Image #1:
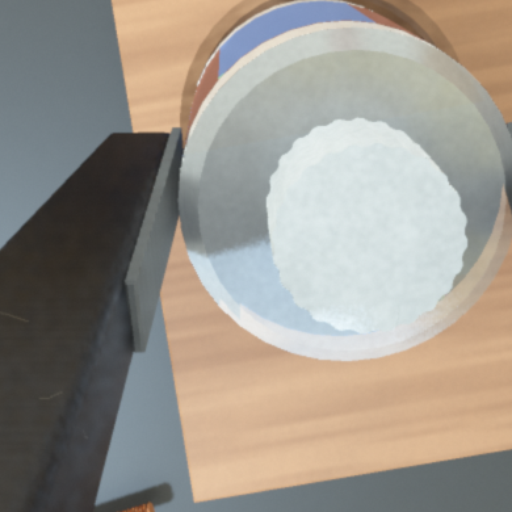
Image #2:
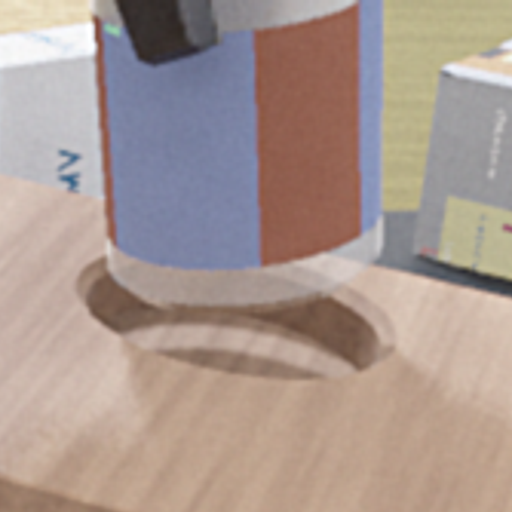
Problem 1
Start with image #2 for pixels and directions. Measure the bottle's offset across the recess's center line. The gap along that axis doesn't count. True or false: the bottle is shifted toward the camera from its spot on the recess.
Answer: False
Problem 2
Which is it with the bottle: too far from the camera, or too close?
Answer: Too far from the camera, 1.4 mm.
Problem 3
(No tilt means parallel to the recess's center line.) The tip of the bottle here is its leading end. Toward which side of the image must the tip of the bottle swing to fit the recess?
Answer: Left
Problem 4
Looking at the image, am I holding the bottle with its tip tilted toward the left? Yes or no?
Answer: No
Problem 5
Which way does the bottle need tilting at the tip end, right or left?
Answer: Left
